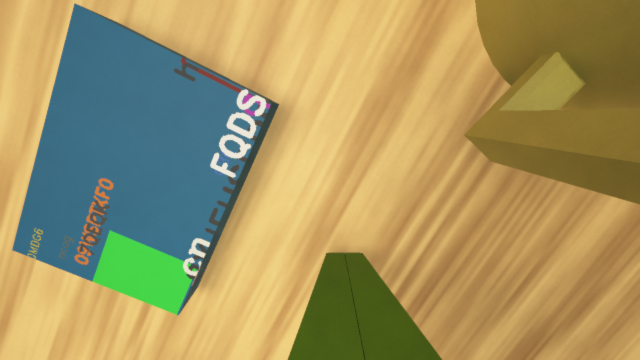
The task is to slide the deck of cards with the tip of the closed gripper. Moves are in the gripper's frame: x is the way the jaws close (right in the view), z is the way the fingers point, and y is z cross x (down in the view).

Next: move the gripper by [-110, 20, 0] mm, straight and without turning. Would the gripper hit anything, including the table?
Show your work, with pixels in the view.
Path of the gripper's tip: [343, 257] to [69, 302]
Height above the table: 4 mm to 4 mm
After 48 mm, a finger hits the deck of cards at [187, 290].
Answer: Yes.

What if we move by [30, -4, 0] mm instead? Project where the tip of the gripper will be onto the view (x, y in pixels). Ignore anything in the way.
[421, 249]

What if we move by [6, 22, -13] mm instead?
[361, 331]

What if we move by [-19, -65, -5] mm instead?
[288, 77]

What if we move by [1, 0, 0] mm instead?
[345, 257]
